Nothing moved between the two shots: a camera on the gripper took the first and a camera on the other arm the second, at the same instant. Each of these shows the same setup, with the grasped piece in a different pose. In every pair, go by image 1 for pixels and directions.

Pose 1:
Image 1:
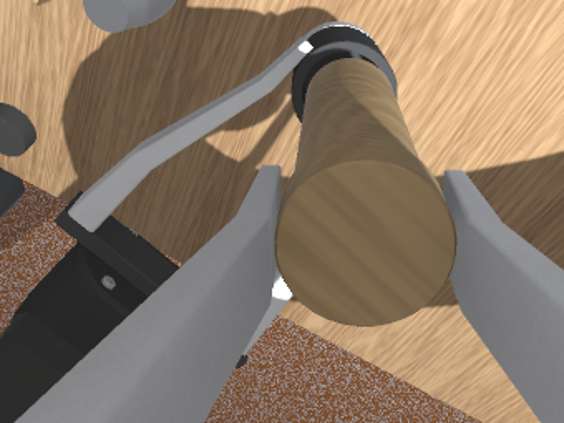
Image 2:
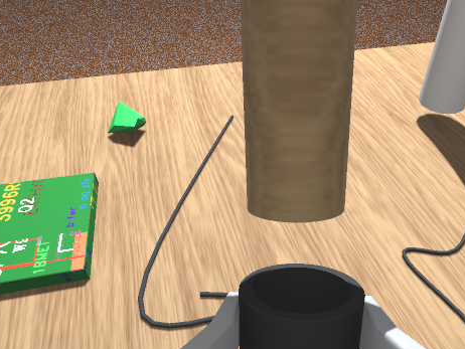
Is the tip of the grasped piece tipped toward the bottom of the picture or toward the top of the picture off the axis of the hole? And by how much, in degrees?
0.2 degrees up
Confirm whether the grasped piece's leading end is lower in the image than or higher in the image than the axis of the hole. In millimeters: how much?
4 mm higher
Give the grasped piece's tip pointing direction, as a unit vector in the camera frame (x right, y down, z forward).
[0.02, -0.23, 0.97]
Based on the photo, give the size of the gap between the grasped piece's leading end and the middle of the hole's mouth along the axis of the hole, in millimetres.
25

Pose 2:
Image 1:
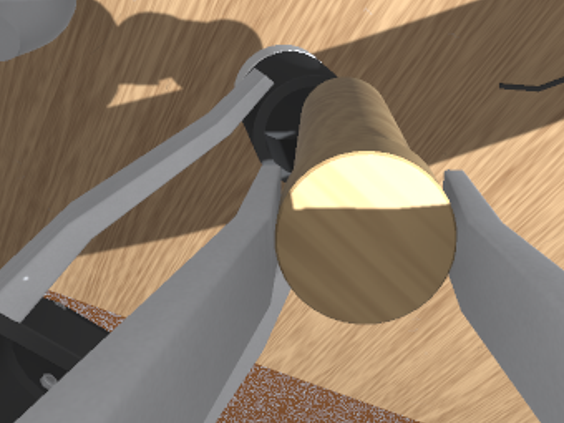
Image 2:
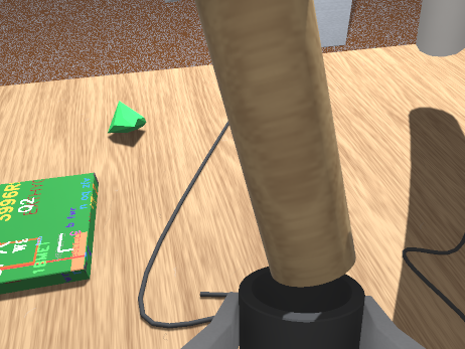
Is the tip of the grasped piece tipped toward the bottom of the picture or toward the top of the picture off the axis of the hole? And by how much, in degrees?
5.8 degrees down
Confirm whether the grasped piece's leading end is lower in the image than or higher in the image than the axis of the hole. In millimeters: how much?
5 mm higher
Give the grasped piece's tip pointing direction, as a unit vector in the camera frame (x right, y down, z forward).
[0.00, -0.15, 0.99]
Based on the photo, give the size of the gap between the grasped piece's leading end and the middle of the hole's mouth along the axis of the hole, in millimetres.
4

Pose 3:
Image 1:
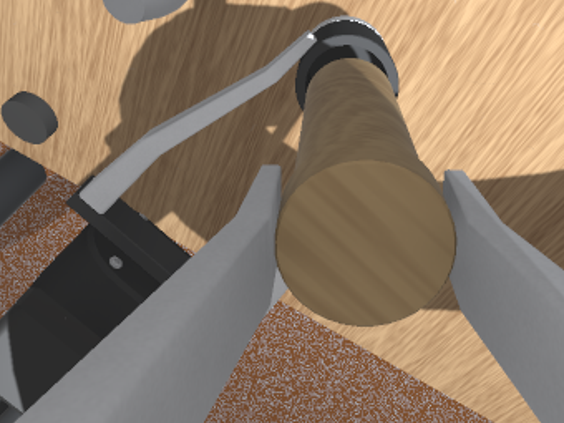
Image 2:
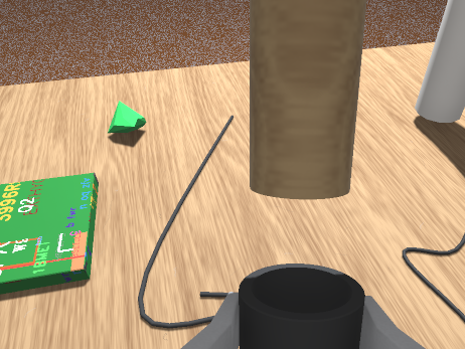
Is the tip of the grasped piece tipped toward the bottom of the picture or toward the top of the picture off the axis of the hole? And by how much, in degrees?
0.0 degrees
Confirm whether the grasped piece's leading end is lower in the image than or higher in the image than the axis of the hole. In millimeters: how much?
3 mm higher
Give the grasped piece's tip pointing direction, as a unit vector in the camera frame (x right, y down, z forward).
[0.02, -0.23, 0.97]
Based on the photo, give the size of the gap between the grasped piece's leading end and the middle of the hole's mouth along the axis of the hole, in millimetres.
31

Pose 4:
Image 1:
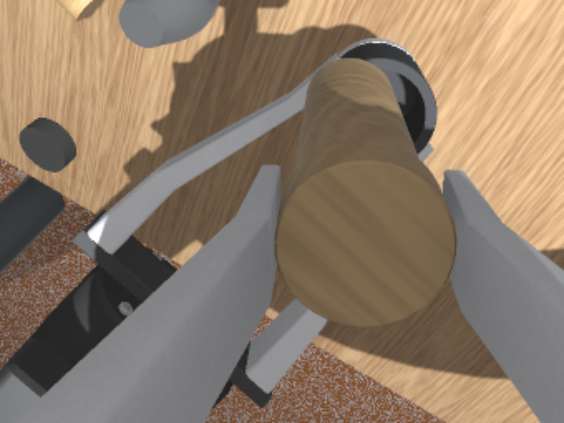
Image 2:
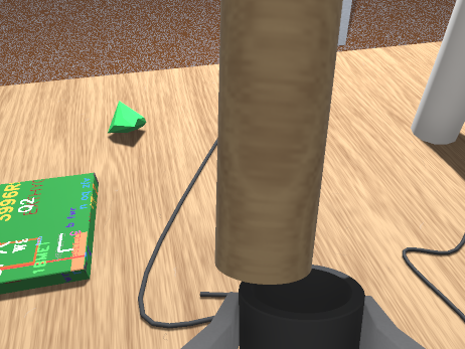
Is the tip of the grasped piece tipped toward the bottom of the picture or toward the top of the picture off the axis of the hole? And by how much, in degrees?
2.2 degrees up
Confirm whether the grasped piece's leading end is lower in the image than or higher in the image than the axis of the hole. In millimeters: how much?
7 mm higher
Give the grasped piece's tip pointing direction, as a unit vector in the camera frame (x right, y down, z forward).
[0.02, -0.23, 0.97]
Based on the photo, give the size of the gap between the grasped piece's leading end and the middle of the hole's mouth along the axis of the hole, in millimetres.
9
